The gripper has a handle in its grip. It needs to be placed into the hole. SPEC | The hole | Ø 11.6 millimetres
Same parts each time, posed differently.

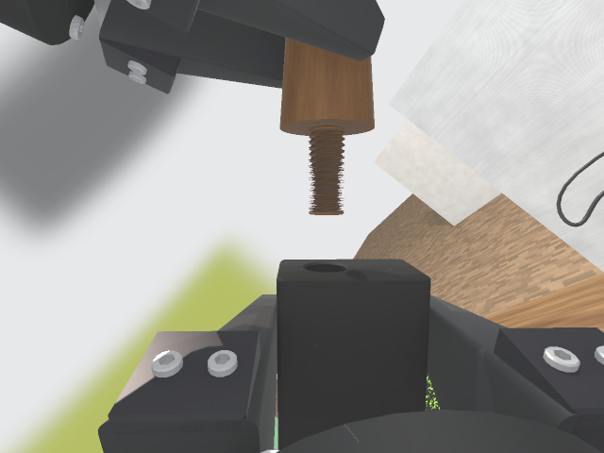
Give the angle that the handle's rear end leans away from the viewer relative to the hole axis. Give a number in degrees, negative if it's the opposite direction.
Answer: 0
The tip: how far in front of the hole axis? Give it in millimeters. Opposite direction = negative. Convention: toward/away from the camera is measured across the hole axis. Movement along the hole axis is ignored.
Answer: 0.0
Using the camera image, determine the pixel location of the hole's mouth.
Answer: (325, 266)
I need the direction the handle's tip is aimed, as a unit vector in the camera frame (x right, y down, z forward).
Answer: [0.00, 0.99, 0.11]

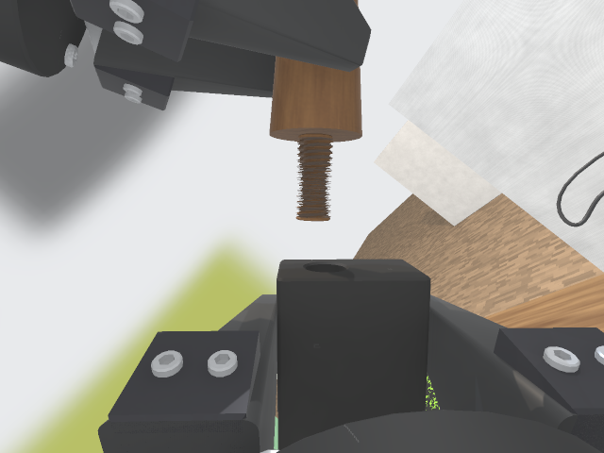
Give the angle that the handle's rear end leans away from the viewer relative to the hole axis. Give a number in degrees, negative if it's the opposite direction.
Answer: 0
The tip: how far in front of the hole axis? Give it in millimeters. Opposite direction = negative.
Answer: -1.4
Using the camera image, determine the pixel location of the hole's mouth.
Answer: (325, 266)
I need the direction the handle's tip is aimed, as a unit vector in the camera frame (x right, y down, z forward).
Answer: [-0.02, 0.99, 0.12]

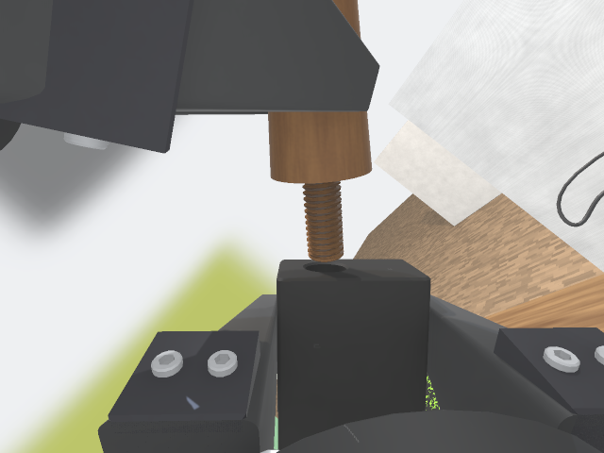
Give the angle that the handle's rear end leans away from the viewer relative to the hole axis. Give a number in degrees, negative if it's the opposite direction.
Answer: -14
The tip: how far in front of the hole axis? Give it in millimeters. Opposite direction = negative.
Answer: 1.9
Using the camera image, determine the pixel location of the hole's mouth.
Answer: (325, 266)
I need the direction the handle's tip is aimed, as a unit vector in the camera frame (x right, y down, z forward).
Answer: [0.08, 0.94, 0.34]

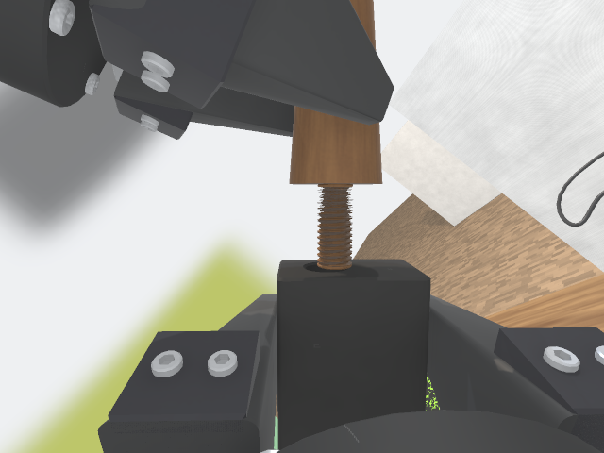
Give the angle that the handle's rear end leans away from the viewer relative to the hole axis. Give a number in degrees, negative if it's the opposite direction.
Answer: 0
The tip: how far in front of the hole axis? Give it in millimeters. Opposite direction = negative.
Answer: -0.4
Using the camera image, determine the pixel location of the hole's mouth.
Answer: (325, 266)
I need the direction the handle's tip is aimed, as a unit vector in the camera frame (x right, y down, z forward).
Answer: [0.00, 0.99, 0.11]
